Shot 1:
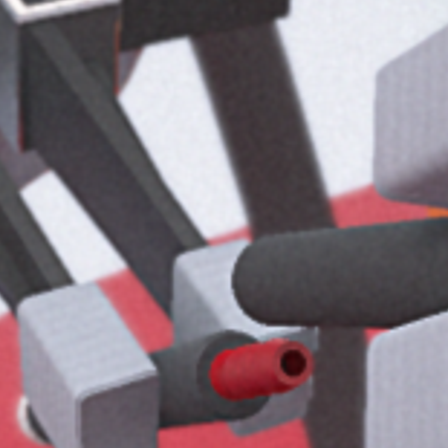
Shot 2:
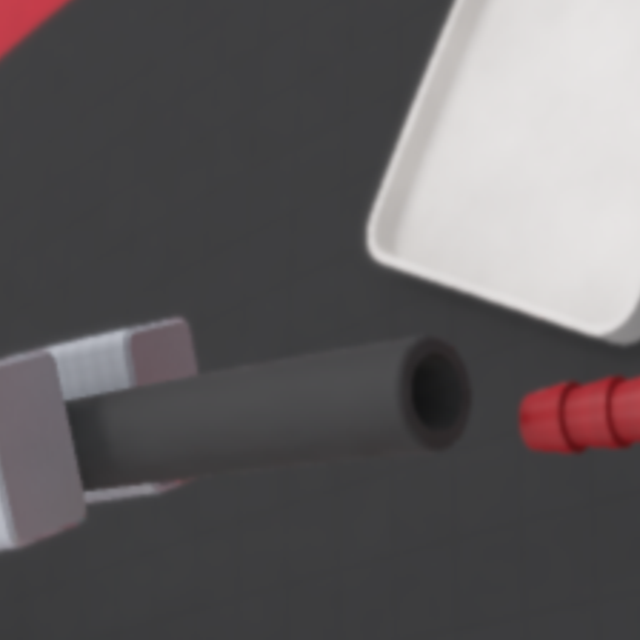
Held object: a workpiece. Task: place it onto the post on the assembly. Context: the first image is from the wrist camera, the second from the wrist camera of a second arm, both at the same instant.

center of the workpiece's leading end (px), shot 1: [273, 281]
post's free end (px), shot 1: [293, 363]
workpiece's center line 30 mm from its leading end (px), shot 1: [414, 274]
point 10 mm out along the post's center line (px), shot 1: [335, 355]
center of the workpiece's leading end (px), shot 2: [437, 392]
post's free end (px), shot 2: [533, 422]
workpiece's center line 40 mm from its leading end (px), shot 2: [115, 439]
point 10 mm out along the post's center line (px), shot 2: [430, 434]
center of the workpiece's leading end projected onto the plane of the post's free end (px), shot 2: [477, 387]
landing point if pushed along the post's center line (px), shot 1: [259, 285]
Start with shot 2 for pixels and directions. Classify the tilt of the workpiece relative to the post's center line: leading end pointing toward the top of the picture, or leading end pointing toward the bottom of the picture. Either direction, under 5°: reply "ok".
ok
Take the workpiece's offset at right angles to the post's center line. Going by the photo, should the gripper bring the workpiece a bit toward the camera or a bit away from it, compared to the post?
A bit away from the camera, 7.9 mm.
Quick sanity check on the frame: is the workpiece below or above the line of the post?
Above
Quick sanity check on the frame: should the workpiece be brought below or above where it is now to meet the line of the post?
Below
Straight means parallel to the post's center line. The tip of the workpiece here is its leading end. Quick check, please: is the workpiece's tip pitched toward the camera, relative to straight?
Yes
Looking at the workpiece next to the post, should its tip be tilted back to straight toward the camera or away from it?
Its tip should be tilted back away from the camera.
